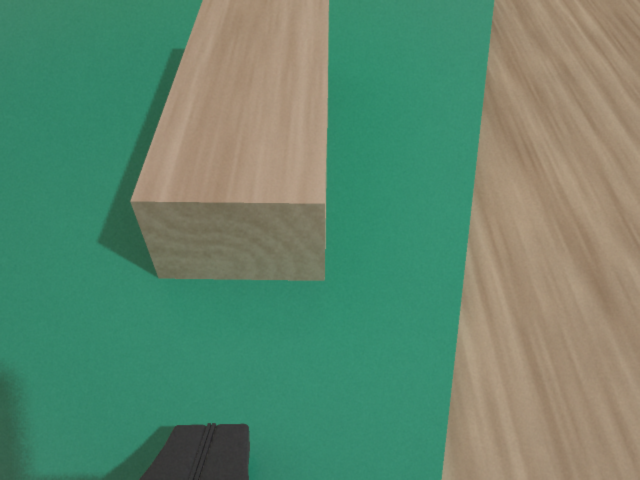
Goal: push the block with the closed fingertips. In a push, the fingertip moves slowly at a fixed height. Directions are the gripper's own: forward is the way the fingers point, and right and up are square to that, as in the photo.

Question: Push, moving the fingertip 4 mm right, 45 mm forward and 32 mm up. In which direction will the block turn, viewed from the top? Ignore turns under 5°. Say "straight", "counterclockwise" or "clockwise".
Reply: straight
